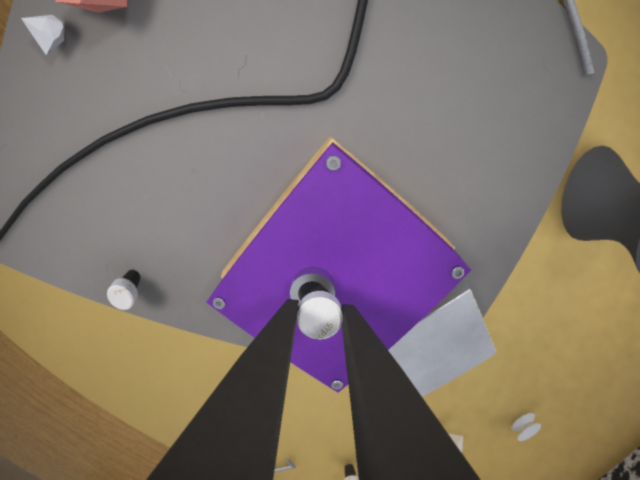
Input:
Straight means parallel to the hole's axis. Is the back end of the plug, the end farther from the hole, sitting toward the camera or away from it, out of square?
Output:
Toward the camera

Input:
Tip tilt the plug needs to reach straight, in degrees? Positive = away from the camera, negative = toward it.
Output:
-9°

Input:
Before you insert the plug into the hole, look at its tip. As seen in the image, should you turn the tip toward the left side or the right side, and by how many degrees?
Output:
The right side, 2 degrees

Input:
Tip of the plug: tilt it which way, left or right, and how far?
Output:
2° to the right

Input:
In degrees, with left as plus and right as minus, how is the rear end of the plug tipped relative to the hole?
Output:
-2°

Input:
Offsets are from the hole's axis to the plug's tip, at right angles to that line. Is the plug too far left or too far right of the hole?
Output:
right

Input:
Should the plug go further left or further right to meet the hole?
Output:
left
